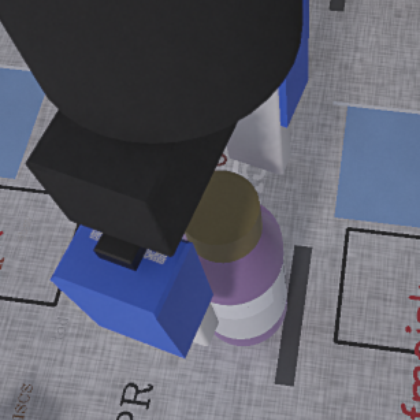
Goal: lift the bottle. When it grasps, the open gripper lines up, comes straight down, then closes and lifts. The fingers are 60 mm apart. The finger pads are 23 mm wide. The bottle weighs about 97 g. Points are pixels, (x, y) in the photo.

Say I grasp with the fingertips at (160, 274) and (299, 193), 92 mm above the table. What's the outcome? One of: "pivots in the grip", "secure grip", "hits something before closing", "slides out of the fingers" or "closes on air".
secure grip
